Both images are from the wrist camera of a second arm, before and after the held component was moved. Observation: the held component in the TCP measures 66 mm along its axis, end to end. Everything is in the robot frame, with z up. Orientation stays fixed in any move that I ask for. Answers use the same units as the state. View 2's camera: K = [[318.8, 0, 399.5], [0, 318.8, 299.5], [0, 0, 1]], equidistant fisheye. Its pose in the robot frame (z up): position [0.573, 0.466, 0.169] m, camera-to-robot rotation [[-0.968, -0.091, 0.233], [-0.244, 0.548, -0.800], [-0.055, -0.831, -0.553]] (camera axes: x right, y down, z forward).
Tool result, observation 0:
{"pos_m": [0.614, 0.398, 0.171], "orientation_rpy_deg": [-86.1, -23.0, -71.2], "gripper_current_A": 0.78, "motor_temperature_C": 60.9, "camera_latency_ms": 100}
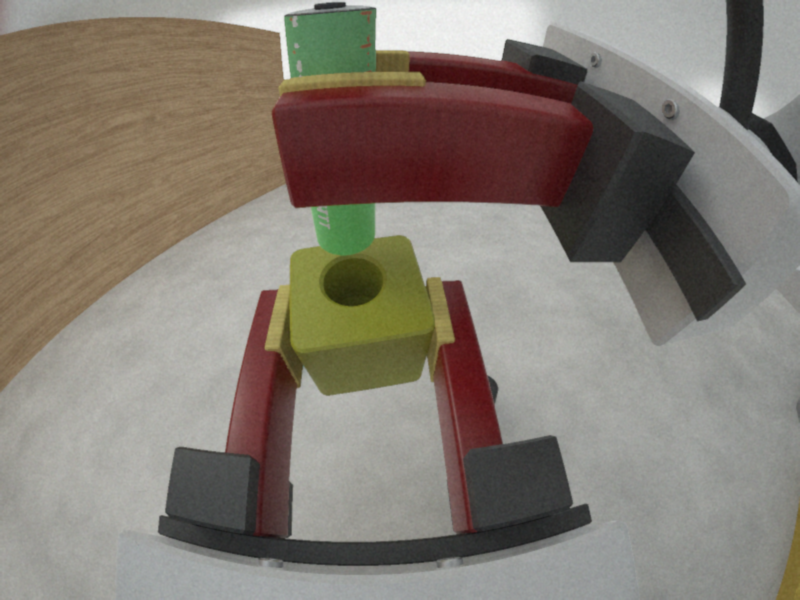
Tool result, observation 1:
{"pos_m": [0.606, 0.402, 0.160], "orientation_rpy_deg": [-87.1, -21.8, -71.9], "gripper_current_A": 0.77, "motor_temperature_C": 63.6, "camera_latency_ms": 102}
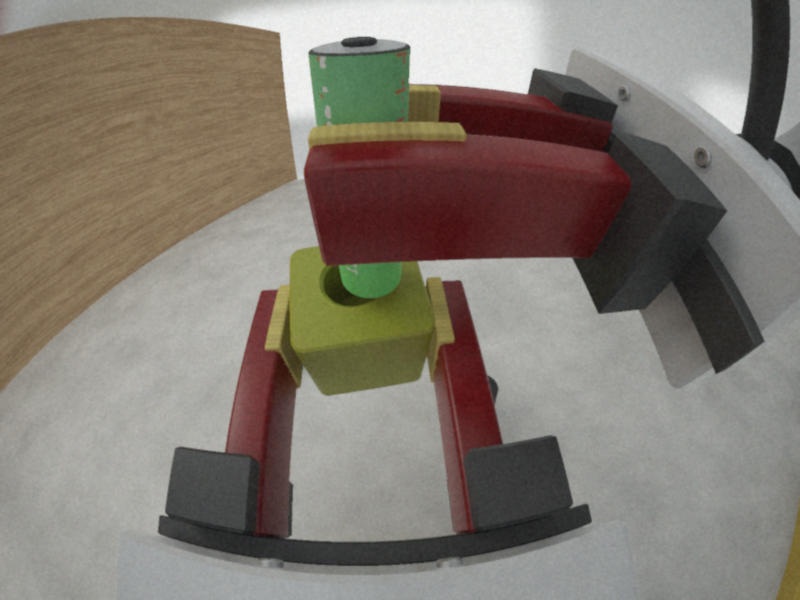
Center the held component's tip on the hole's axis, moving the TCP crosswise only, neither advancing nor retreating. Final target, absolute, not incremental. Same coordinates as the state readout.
[0.612, 0.403, 0.161]
